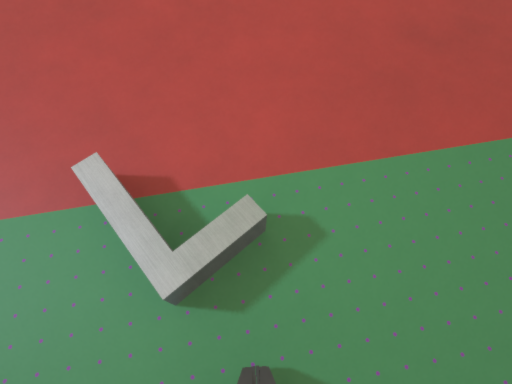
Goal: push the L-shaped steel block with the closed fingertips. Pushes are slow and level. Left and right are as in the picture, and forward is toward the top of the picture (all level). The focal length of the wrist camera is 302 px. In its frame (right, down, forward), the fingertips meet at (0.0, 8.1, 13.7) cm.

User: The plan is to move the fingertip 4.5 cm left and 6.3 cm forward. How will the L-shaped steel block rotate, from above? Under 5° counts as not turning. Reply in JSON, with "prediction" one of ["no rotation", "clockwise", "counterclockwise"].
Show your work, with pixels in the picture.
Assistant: The push goes from (255, 371) to (173, 238).
In the picture, it goes mostly up.
The center of mass is at (164, 230). Projected to the push's height, it's at (167, 234).
The push's line passes through the center of mass.
Pushing up, through the center of mass, slides it with almost no turn.
Answer: {"prediction": "no rotation"}
